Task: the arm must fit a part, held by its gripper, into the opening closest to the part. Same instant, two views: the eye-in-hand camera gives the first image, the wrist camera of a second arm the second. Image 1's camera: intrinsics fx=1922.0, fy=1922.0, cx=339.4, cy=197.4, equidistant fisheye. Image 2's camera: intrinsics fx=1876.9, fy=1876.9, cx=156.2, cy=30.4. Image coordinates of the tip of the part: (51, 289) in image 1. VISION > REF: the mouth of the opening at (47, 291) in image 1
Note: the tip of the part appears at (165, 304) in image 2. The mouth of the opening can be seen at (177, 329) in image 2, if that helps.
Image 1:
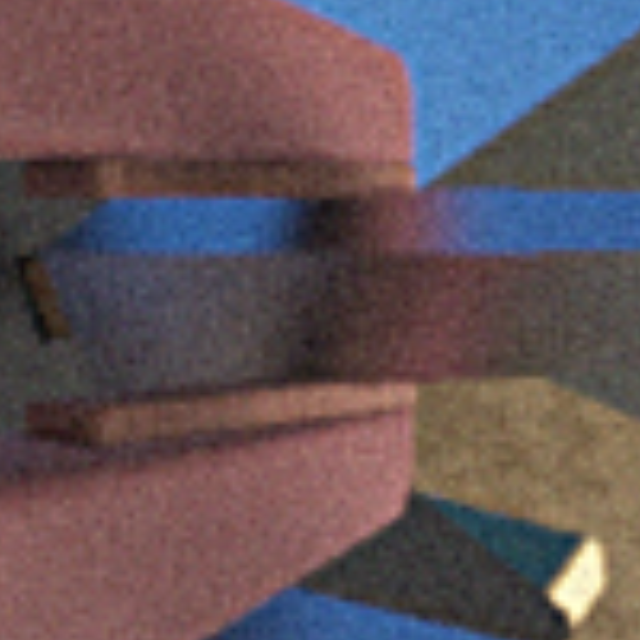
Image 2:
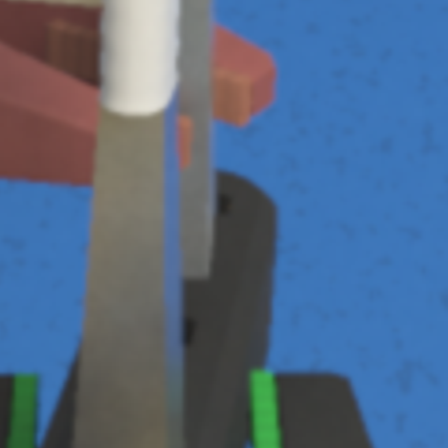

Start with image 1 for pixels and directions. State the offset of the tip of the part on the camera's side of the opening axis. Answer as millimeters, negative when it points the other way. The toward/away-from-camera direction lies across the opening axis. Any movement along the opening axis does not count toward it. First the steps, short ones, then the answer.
Image 1: tip at (51, 289), opening at (47, 291)
Image 2: tip at (165, 304), opening at (177, 329)
Let g be the gap along the axis, d the offset away from image 1's camera, and s the offset downward in image 1
s ≈ -0.1 mm
In image 1 it looks 0.2 mm out along the axis: 0.67 g + 0.75 d = 0.2
In image 2 it looks 2.0 mm out along the axis: 0.84 g - 0.31 d - 0.45 s = 2.0
Solving: g = 1.8 mm, d = -1.4 mm
So: 1.4
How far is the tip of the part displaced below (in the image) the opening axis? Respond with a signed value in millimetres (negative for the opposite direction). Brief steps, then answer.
Tip at (51, 289), opening at (47, 291)
Gap along the axis ≈ 1.8 mm
Pushed straight in, it lands at (27, 288)
Its miss has a component of 2.0 px up in the image
Scale that way ≈ 19.97 px/mm
Offset = 2.0 / 19.97 = 0.1 mm
So: -0.1
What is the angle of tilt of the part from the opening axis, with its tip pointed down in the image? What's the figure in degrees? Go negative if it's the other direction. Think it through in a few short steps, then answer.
Tip at (51, 289)
30 mm back along its center line: (563, 282)
If it were straight, that would be at (570, 313)
The difference has a component of 30.5 px up in the image
At about 25.69 px/mm, that's 30.5 / 25.69 = 1.2 mm
Its tail end leans asin(1.2 / 30) = 2° that way, so its tip points down in the image
So: 2
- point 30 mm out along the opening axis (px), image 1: (550, 315)
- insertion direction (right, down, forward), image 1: [-0.77, 0.00, 0.64]
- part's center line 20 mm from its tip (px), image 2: (175, 82)
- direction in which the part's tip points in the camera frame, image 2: [-0.04, 0.93, 0.37]
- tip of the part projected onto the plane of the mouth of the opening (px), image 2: (164, 323)
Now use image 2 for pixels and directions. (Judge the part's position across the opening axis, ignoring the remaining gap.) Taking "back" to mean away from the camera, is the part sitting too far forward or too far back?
too far back
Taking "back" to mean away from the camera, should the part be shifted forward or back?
forward
